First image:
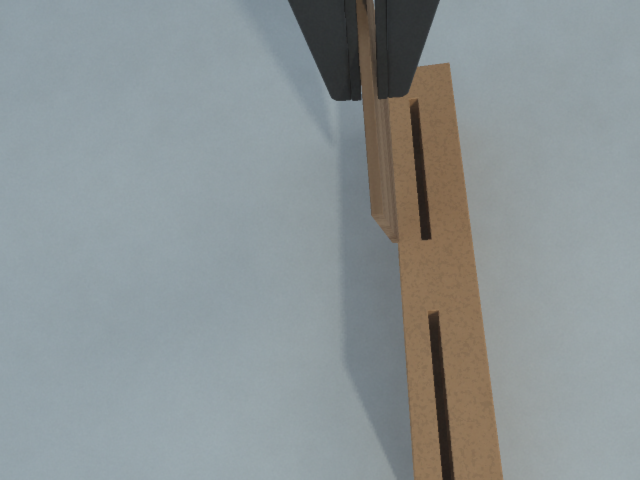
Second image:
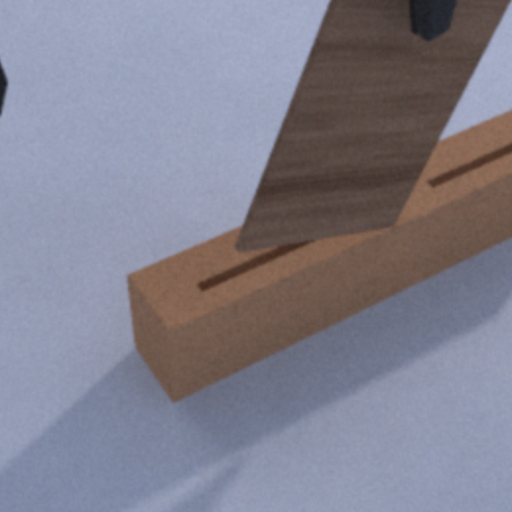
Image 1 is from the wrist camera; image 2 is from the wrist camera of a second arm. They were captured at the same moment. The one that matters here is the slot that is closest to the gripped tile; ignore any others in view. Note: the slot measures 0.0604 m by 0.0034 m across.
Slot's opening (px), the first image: [419, 164]
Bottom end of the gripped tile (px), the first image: [389, 158]
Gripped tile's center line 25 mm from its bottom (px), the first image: [384, 140]
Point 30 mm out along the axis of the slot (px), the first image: [417, 116]
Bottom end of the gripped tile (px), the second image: [318, 237]
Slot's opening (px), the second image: [285, 248]
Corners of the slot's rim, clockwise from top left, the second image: [196, 283], [362, 209], [369, 216], [202, 291]
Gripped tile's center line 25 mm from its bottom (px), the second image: [351, 166]
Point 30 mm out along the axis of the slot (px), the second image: [291, 175]
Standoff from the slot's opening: 1.26 cm
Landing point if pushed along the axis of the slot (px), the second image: [314, 266]
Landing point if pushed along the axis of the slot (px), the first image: [391, 176]
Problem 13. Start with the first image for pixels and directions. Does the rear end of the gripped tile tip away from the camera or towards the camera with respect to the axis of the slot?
Towards
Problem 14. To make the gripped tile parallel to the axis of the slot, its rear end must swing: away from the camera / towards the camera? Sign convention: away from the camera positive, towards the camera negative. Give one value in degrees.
19
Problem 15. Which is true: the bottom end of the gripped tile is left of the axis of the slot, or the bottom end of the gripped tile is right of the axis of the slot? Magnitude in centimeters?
1.05 cm left
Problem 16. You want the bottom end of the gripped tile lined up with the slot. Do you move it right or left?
Right
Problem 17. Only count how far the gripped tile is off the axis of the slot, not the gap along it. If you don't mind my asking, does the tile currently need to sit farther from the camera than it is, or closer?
farther
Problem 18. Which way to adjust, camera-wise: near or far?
Far.
